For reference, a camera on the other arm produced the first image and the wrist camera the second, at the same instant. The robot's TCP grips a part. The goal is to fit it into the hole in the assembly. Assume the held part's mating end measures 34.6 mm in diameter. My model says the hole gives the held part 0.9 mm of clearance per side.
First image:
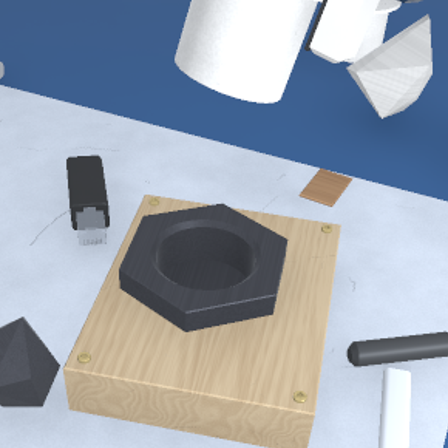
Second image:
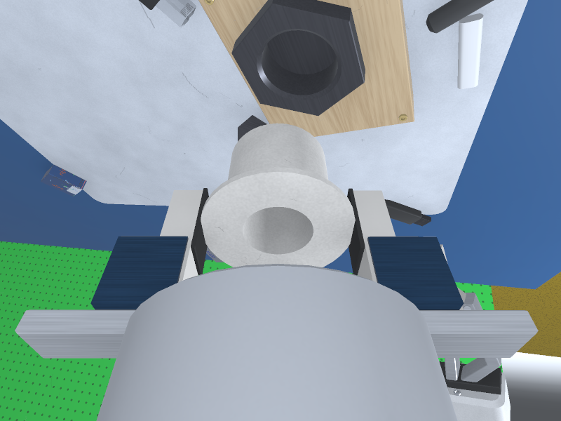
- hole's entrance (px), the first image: [205, 253]
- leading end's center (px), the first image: [228, 77]
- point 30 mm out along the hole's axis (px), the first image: [209, 182]
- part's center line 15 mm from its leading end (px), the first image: [245, 27]
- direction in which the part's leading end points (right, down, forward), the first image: [-0.32, 0.75, 0.58]
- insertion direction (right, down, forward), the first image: [-0.05, 0.69, 0.73]
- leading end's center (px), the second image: [278, 164]
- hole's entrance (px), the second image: [298, 68]
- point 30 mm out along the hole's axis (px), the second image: [290, 115]
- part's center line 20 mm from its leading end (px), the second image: [278, 201]
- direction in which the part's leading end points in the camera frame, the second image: [0.00, -0.70, 0.71]
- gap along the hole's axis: 63 mm
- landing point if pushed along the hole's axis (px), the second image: [299, 52]
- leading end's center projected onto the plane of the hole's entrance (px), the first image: [218, 241]
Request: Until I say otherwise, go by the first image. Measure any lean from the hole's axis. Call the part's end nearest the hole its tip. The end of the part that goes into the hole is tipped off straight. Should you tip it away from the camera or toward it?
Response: away
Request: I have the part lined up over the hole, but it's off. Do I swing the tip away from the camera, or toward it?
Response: Away from the camera.
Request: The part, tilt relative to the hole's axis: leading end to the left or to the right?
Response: left
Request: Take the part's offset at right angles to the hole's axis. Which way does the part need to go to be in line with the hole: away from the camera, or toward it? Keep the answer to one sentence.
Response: It needs to go toward the camera.
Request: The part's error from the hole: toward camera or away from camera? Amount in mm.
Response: Away from camera, 7 mm.
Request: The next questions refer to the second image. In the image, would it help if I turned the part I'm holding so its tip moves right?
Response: Yes
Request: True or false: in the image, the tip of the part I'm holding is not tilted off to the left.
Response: False
